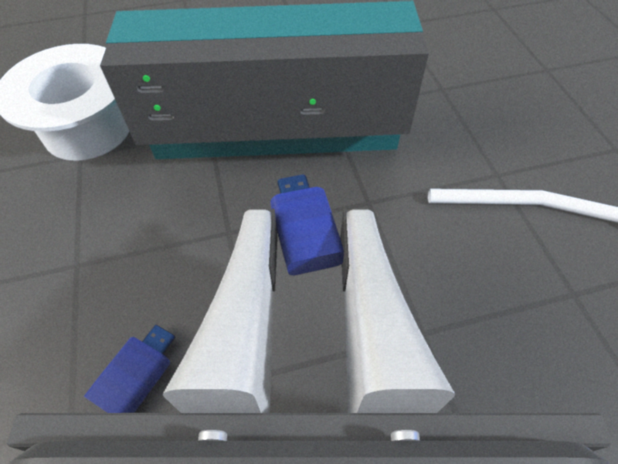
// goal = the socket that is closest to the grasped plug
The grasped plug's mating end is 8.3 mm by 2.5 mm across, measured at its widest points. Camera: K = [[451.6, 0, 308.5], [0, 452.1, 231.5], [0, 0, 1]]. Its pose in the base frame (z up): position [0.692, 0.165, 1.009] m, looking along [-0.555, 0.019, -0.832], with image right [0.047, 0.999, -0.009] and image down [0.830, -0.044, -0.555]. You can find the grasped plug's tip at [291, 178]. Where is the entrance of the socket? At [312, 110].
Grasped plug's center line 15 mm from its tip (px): [304, 221]
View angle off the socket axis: 41.4 degrees
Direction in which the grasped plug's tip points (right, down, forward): [-0.24, -0.81, 0.54]
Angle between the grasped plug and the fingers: 13.9 degrees
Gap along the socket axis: 42 mm
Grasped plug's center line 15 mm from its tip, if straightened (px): [293, 223]
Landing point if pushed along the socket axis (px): [288, 81]
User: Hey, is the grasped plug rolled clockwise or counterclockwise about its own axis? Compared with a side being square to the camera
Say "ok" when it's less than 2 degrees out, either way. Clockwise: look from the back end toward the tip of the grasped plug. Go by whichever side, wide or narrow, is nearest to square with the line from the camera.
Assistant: Clockwise
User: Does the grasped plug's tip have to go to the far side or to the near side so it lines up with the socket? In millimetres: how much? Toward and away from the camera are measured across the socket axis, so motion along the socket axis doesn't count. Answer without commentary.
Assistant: Far side, 13 mm
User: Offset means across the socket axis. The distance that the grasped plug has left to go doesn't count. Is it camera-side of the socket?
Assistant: Yes.
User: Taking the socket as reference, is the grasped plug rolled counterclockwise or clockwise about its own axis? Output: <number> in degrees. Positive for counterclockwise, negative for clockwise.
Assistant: -0.5
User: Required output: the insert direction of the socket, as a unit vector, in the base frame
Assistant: [-1.00, 0.00, 0.00]
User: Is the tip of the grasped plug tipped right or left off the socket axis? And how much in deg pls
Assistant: Left, 11.1 degrees
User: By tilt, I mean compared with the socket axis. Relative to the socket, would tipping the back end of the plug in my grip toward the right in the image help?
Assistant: No
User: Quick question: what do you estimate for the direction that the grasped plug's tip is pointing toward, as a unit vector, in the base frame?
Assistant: [-0.98, -0.19, 0.00]
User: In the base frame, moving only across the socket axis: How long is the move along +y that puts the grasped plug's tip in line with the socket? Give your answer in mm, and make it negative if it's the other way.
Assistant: +8
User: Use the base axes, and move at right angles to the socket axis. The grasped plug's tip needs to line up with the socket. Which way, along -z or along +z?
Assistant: -z
